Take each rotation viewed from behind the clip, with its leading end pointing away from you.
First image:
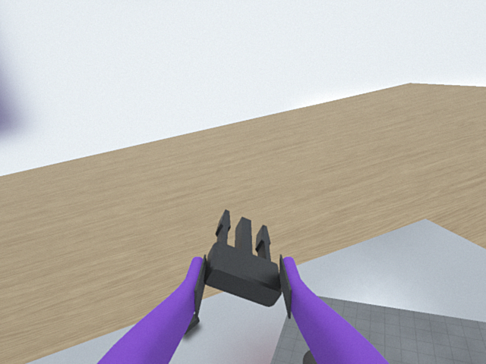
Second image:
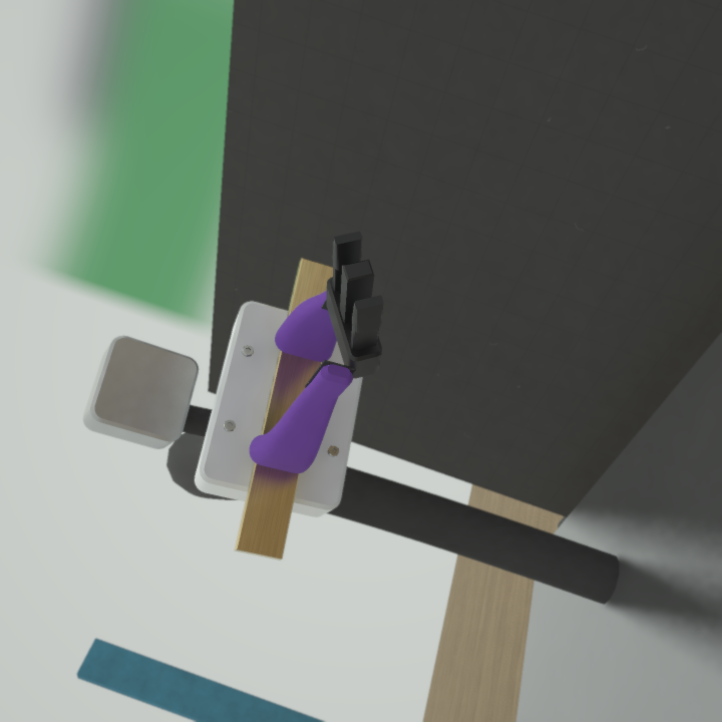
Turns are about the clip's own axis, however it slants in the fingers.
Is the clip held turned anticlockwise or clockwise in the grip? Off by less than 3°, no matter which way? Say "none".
clockwise

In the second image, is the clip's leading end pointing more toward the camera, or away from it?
toward
